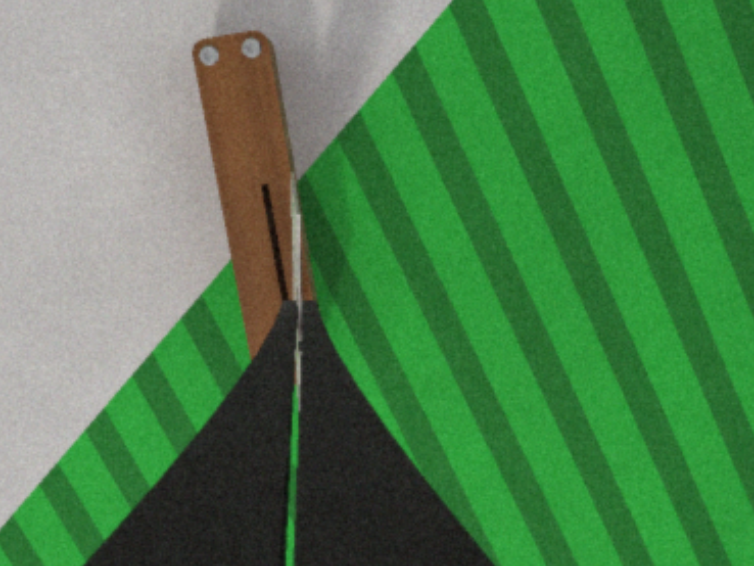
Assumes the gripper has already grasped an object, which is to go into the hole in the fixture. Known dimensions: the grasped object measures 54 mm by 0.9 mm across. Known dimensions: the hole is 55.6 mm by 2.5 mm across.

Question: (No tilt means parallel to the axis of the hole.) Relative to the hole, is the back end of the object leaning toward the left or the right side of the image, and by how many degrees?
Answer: Toward the right side, 3 degrees
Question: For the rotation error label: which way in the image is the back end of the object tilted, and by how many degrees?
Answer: Right, 3°
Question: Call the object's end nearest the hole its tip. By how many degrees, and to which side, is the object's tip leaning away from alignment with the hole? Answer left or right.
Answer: 3 degrees, left
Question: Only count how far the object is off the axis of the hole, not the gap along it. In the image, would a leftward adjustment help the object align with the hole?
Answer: Yes
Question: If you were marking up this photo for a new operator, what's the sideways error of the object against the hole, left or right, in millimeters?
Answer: Right, 5 mm
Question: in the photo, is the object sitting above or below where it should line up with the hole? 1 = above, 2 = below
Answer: 1
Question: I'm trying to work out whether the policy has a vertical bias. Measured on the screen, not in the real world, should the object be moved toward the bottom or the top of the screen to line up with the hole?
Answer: Bottom
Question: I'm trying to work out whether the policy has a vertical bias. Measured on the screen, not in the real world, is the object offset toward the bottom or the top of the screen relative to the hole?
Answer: Top
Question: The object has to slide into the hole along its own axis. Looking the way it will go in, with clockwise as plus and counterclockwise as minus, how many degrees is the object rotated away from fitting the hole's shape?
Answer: +9°
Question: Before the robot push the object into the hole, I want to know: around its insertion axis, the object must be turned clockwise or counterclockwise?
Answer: Counterclockwise
